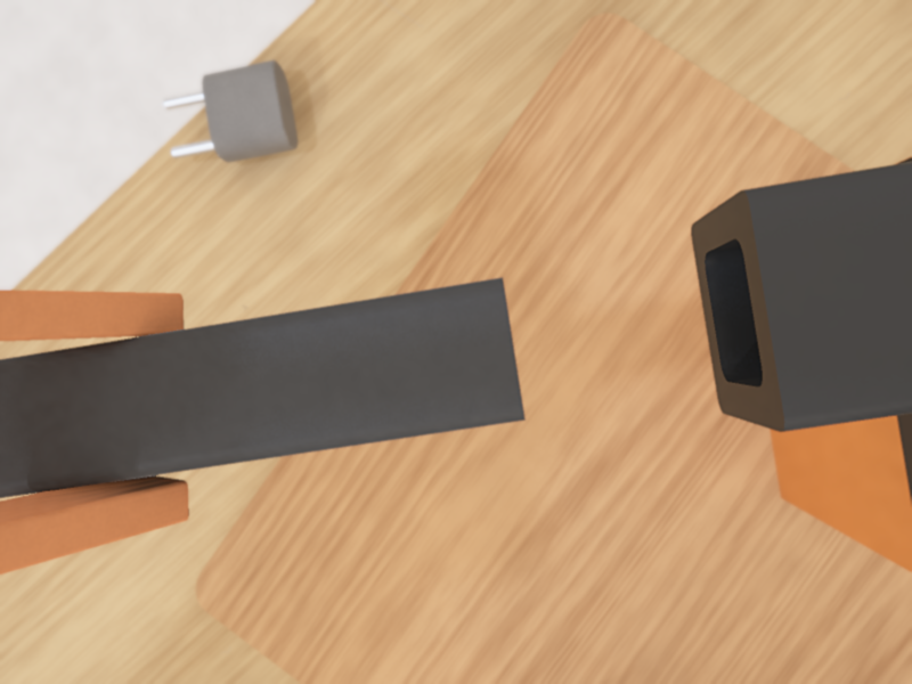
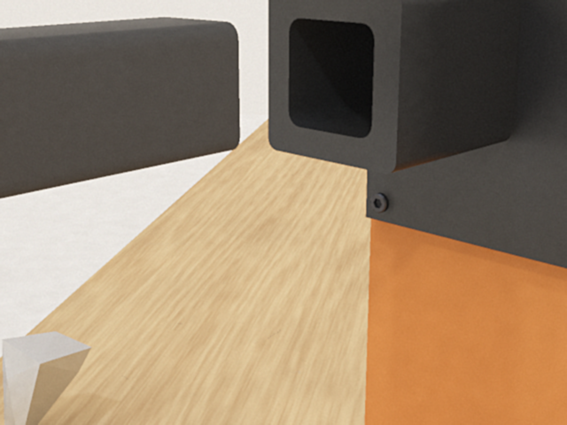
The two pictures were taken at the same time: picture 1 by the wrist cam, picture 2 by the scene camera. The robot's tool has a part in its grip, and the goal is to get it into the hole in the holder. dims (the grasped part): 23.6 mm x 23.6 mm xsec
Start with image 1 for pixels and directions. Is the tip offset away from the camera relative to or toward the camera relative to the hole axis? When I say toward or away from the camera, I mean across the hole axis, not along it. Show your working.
Image 1: tip at (514, 348), hole at (731, 315)
Image 2: tip at (196, 82), hole at (329, 77)
Let g be the gap along the axis, d the offset away from image 1's camera, and s the offset downward in image 1
s ≈ 0.0 mm
In image 1 it looks 36.0 mm out along the axis: 0.96 g + 0.27 d = 36.0
In image 2 it looks -2.8 mm across the axis (down is positive): 0.98 d + 0.21 s = -2.8
Solving: g = 38.3 mm, d = -2.9 mm
Answer: toward
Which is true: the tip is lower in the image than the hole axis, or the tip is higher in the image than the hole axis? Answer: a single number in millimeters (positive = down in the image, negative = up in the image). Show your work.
Tip at (514, 348), hole at (731, 315)
Gap along the axis ≈ 38.1 mm
Pushed straight in, it lands at (735, 314)
Its miss has a component of 0.1 px up in the image
Scale that way ≈ 5.8 px/mm
Offset = 0.1 / 5.8 = 0.0 mm
Answer: 0.0
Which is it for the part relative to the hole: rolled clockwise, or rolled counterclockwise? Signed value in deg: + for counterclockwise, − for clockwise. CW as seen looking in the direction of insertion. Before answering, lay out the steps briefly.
Across its tip, its midline runs from (503, 282) to (524, 416)
Matched to the hole, that would run from (503, 281) to (524, 415)
So it's rolled about 1° counterclockwise
Answer: 1
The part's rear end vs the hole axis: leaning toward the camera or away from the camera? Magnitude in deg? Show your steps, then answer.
Tip at (514, 348)
50 mm back along its center line: (237, 392)
If it were straight, that would be at (237, 392)
The difference has a component of 0.0 px away from the camera
At about 2.04 px/mm, that's 0.0 / 2.04 = 0.0 mm
Its rear end leans asin(0.0 / 50) = 0° that way
Answer: 0 degrees
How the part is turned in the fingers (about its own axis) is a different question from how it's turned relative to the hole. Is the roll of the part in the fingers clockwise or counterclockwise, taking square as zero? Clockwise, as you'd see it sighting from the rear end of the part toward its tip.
counterclockwise
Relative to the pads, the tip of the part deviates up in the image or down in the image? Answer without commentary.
up
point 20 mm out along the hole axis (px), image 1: (616, 333)
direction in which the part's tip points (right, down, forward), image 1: [0.99, -0.16, -0.07]
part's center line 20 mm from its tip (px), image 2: (109, 94)
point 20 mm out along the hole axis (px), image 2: (264, 87)
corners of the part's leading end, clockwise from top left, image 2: (154, 15), (238, 22), (240, 152), (159, 135)
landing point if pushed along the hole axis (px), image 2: (329, 64)
